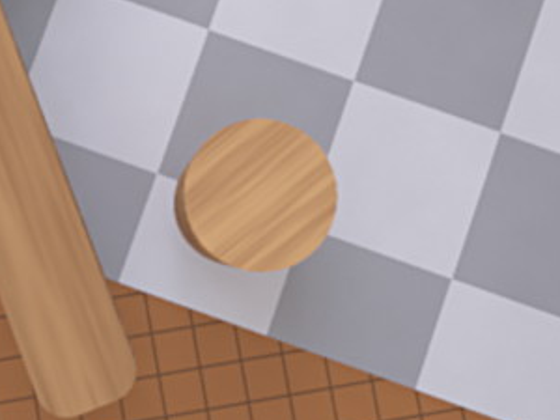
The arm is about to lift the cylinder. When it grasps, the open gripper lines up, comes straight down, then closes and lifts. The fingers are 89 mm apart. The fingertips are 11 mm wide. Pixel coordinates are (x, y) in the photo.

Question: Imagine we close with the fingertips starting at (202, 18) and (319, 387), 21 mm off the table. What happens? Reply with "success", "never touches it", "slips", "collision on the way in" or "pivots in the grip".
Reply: success
